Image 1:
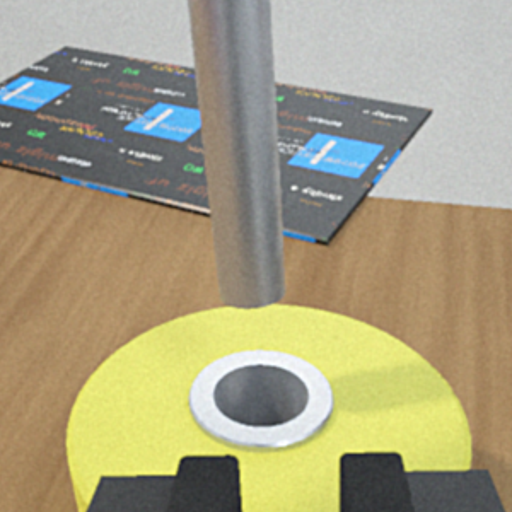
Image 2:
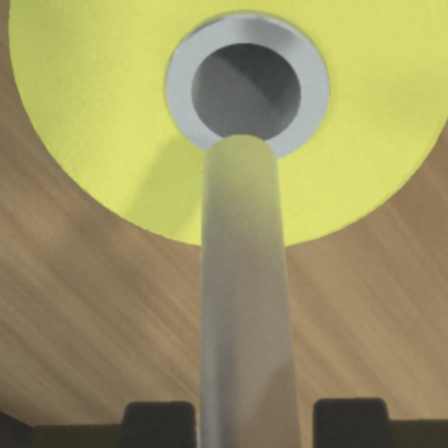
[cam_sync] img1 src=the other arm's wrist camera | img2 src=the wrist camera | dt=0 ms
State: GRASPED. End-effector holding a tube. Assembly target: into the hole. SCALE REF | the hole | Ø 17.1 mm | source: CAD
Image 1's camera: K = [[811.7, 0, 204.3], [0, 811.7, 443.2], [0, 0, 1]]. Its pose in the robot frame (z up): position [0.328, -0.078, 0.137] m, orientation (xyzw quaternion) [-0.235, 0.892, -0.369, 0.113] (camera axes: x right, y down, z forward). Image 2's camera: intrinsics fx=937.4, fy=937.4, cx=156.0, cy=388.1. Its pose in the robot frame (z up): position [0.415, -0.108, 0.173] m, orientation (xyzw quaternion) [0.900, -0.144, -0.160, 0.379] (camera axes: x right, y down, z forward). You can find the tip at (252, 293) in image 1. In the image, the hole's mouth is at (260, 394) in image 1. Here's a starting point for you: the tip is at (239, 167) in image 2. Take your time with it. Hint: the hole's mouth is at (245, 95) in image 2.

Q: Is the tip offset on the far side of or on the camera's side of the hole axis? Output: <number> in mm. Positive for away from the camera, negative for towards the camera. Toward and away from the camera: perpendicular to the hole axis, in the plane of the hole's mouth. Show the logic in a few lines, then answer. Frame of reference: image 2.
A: Image 2: tip at (239, 167), hole at (245, 95)
Image 1: tip at (252, 293), hole at (260, 394)
Let g be the gap along the axis, d the offset away from image 2's camera, and s the offset to the right in image 2
s ≈ 1.4 mm
In image 2 it looks 9.5 mm out along the axis: 0.51 g + 0.86 d - 0.01 s = 9.5
In image 1 it looks 16.0 mm out along the axis: 0.75 g + 0.37 d + 0.54 s = 16.0
Solving: g = 21.0 mm, d = -1.4 mm
So: -1.4
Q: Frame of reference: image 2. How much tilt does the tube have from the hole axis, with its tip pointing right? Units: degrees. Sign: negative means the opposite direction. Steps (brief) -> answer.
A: Tip at (239, 167)
30 mm back along its center line: (245, 318)
If it were straight, that would be at (208, 314)
The difference has a component of 36.6 px right
At about 8.55 px/mm, that's 36.6 / 8.55 = 4.3 mm
Its rear end leans asin(4.3 / 30) = 8° that way, so its tip points left
So: -8
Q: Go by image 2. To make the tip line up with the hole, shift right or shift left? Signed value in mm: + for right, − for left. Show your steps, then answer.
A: Tip at (239, 167), hole at (245, 95)
Gap along the axis ≈ 20.8 mm
Pushed straight in, it lands at (256, 89)
Its miss has a component of 9.0 px right
Scale that way ≈ 6.51 px/mm
Offset = 9.0 / 6.51 = 1.4 mm
So: -1.4
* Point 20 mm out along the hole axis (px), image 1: (263, 299)
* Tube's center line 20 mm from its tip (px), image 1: (242, 167)
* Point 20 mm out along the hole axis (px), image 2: (229, 169)
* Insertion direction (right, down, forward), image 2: [0.18, -0.73, 0.66]
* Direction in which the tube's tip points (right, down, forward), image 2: [0.04, -0.74, 0.67]
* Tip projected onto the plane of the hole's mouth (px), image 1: (250, 392)
